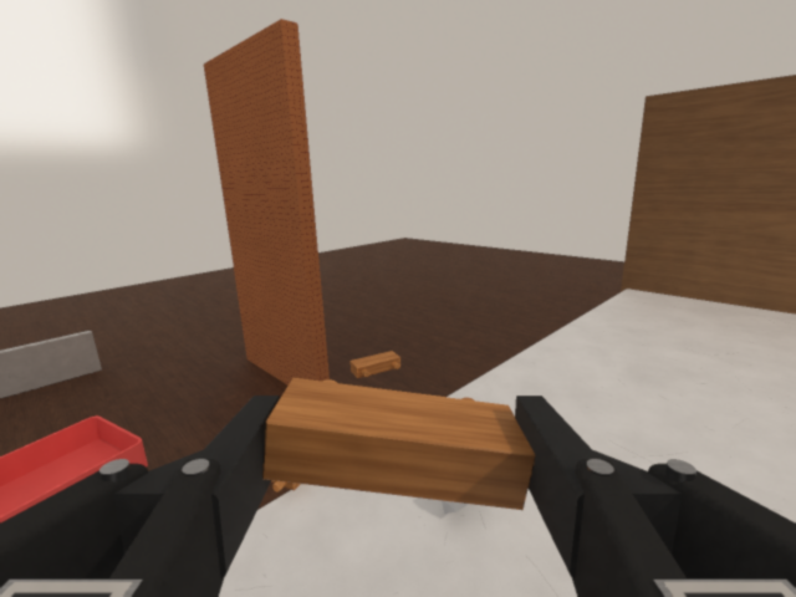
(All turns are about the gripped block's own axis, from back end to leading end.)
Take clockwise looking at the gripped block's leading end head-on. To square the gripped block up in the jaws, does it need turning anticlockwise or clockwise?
Clockwise
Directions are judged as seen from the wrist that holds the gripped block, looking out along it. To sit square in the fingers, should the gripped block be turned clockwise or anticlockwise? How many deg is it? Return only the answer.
8 degrees anticlockwise
